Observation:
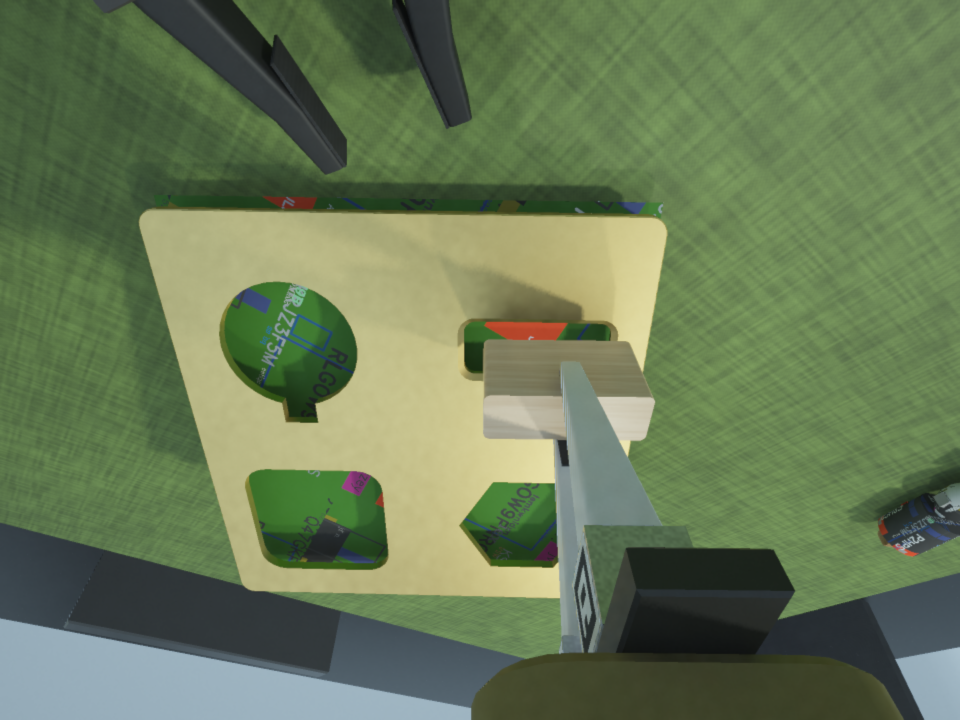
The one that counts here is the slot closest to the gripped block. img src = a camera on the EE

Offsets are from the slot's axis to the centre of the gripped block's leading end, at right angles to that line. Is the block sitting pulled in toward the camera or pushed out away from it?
Pulled in toward the camera, 1.5 mm.

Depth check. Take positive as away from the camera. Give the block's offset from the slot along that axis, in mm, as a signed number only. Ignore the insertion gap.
-1.5

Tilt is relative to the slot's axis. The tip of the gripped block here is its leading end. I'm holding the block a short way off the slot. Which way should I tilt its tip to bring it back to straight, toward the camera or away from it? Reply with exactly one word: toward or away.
away

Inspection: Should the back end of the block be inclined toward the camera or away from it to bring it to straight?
The back end should be inclined 8° toward the camera.

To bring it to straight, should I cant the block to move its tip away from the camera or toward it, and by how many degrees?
Tip away from the camera, 8°

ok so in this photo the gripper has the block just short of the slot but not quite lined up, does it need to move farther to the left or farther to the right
farther to the left

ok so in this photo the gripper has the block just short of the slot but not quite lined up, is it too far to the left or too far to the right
too far to the right
